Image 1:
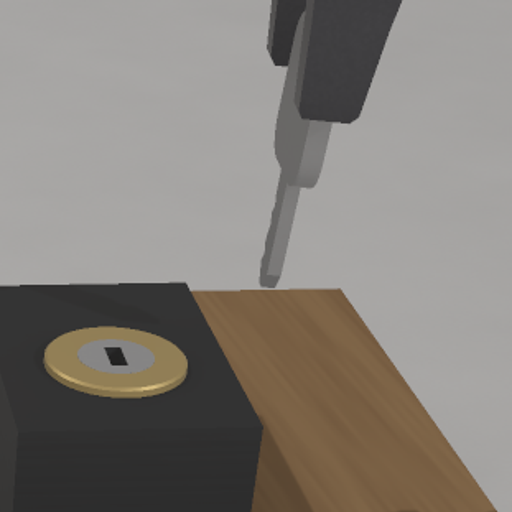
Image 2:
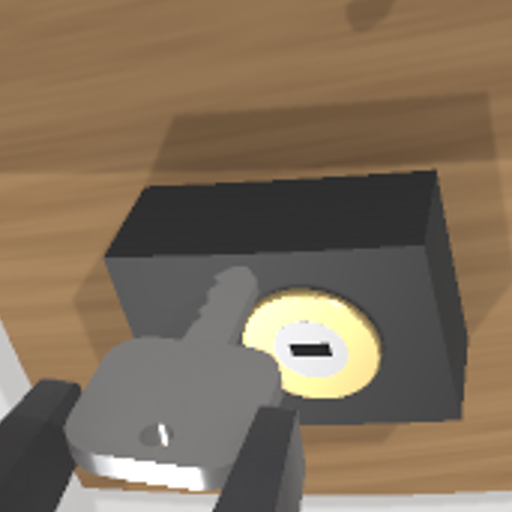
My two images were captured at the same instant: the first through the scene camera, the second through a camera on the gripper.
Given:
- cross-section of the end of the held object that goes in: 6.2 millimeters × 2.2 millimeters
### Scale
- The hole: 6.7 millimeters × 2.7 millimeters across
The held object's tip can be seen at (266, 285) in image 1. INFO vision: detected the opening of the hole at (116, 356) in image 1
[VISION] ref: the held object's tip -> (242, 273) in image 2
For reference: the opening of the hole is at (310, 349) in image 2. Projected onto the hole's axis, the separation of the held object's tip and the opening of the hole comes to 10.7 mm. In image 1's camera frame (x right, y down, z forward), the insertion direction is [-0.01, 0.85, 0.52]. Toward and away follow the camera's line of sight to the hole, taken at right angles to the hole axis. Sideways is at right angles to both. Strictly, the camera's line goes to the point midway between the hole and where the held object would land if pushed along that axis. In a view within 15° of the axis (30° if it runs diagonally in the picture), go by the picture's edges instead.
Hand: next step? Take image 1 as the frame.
Swing the held object's back end 4° left, pivoting on its tip. Turn it 7° counterclockwise, as seen from its back end. Move the held object 2.2 cm left and 0.9 cm closer to the camera. Then guide it straight in.
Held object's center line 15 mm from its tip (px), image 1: (287, 195)
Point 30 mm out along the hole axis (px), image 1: (133, 176)
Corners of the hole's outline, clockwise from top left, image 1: (103, 347), (120, 347), (128, 365), (111, 366)
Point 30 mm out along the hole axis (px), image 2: (274, 489)
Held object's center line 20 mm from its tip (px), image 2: (200, 357)
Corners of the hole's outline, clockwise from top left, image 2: (288, 344), (328, 343), (332, 355), (292, 356)
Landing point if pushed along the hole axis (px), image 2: (259, 230)
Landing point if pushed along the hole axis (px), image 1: (258, 346)
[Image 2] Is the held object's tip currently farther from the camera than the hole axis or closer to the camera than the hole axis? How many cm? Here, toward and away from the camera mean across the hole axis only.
2.0 cm closer
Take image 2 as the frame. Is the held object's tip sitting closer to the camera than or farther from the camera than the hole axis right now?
Closer
